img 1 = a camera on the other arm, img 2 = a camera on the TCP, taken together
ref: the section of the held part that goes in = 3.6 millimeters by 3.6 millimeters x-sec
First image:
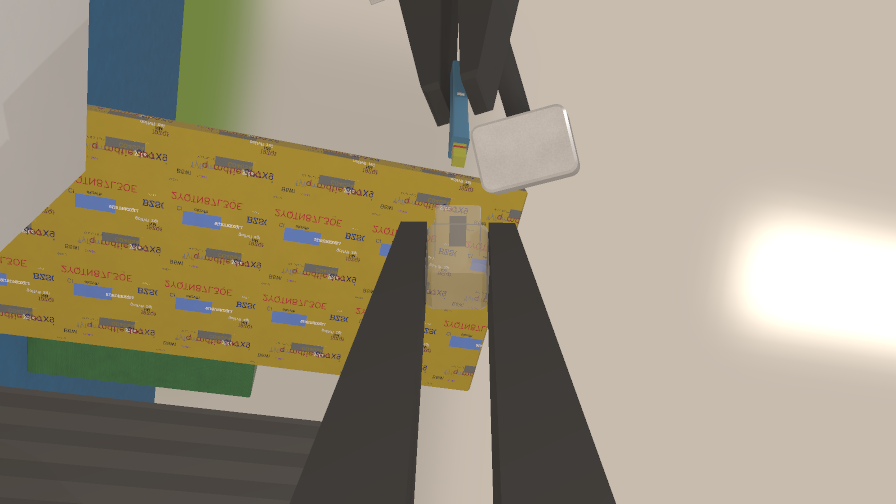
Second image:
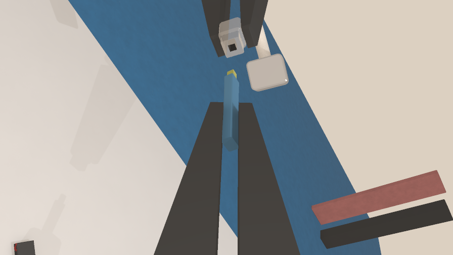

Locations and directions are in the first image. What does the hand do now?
Roll the held part 9 degrees clockwise, as seen from its back end. Then guide it straight in.
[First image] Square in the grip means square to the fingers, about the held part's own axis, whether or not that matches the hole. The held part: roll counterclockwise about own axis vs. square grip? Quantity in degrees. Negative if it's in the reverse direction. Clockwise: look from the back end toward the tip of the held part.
29
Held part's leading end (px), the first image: [458, 161]
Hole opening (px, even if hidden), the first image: [457, 222]
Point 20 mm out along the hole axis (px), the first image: [458, 175]
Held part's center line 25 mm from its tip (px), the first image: [458, 114]
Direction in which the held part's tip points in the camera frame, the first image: [-0.01, 0.66, -0.75]
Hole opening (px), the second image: [232, 47]
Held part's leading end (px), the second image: [231, 72]
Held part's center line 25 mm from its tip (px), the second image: [231, 103]
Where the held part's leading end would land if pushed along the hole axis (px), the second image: [232, 47]
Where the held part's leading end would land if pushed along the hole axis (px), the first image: [457, 222]
